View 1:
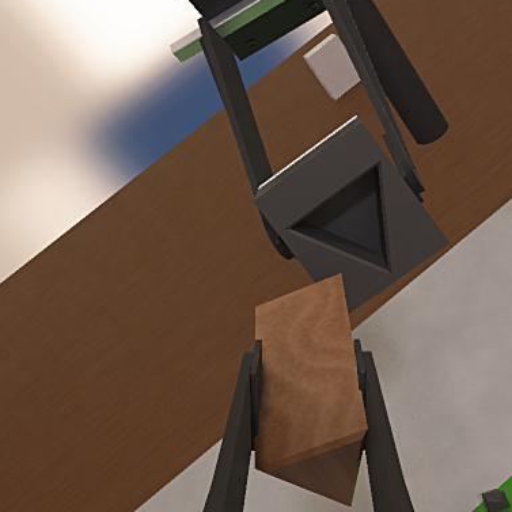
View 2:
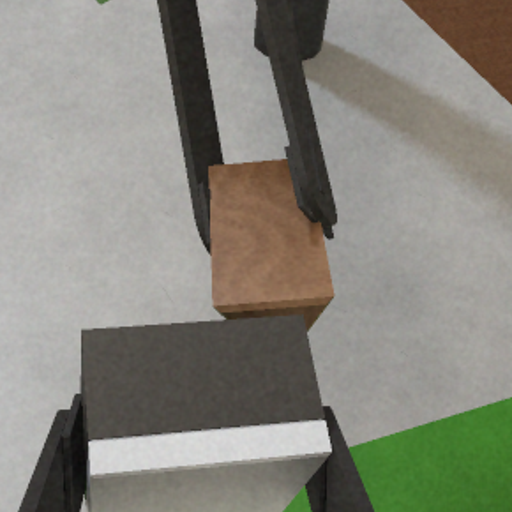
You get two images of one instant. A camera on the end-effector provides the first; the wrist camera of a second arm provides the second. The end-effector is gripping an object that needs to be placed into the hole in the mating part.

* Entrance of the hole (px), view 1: (352, 222)
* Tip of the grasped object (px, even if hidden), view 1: (308, 306)
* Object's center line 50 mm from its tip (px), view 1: (322, 444)
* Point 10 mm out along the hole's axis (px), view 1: (354, 230)
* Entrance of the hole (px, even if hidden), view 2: (181, 370)
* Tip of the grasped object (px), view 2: (275, 329)
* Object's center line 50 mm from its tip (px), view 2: (261, 199)
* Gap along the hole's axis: 13 mm
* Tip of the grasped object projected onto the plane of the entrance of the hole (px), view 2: (285, 379)
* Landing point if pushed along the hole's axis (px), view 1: (308, 292)
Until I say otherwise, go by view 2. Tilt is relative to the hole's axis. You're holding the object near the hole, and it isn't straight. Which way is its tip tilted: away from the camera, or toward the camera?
toward
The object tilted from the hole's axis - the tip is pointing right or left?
Left
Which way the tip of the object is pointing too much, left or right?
It points too much to the left.
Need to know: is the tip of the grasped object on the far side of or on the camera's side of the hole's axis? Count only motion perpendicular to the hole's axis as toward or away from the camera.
Far side
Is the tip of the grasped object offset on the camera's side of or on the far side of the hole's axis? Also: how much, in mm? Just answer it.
Far side, 16 mm
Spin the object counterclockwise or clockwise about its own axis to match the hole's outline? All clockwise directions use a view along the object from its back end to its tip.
Counterclockwise
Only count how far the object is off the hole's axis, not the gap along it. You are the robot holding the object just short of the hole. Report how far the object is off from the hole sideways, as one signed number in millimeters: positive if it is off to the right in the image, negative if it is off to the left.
+22 mm
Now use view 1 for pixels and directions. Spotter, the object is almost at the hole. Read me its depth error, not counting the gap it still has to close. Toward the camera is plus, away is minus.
-22 mm
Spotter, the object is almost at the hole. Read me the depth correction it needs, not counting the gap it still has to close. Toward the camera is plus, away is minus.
+22 mm
